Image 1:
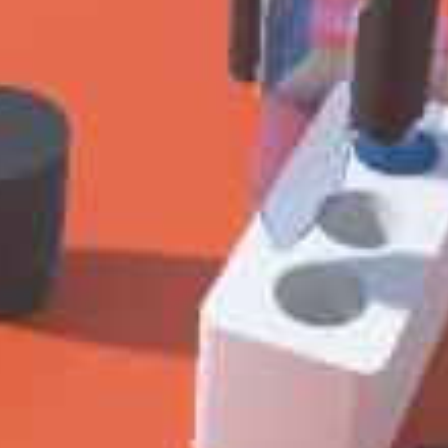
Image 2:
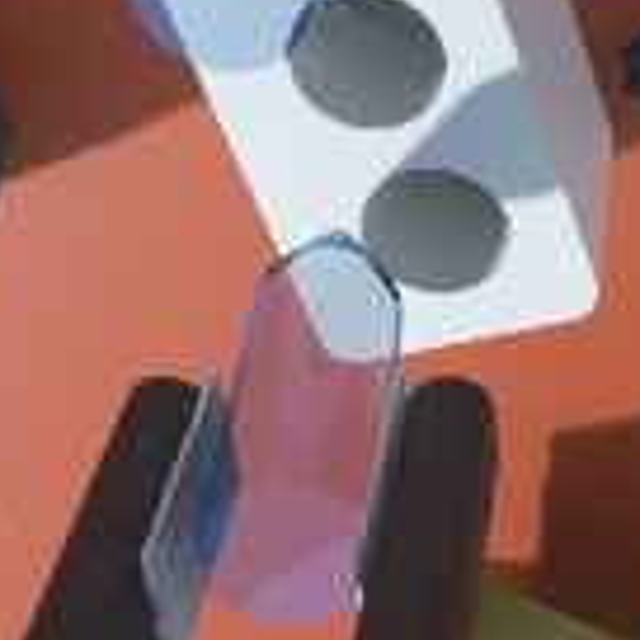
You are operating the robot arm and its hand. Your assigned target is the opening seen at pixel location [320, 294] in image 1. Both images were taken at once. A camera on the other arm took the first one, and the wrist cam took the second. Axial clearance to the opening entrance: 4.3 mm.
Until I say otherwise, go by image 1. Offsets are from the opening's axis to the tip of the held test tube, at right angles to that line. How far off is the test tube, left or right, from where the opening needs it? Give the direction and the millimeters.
7.1 mm left

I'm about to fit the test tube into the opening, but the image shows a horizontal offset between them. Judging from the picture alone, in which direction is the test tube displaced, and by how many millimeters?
Left, 7.1 mm.

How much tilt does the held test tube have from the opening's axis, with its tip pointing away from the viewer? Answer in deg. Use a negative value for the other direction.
0

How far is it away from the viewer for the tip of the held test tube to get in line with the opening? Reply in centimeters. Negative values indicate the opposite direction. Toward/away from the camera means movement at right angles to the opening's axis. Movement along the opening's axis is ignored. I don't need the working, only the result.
-0.57

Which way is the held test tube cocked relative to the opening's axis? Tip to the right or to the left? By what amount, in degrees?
left, 7°

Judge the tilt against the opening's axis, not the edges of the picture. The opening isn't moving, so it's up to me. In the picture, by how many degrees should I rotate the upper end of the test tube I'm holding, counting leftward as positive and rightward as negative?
7°

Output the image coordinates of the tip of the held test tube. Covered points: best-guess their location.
(280, 245)

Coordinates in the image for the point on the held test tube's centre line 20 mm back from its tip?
(304, 151)

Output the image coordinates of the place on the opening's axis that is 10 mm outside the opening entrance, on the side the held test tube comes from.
(325, 247)

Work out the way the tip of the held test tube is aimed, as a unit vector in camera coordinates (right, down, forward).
[-0.14, 0.78, 0.60]

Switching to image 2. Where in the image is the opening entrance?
(435, 232)

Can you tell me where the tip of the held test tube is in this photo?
(337, 244)

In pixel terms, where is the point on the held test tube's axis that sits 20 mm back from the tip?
(320, 355)

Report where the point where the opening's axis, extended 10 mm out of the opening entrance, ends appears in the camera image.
(421, 288)

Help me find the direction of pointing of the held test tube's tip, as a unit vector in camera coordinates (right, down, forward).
[-0.14, -0.50, 0.86]

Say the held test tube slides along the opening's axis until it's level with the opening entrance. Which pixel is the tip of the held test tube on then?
(345, 220)

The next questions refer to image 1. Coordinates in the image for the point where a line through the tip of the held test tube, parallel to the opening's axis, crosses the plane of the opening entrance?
(279, 265)

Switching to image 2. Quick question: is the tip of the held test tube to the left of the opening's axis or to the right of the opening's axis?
left
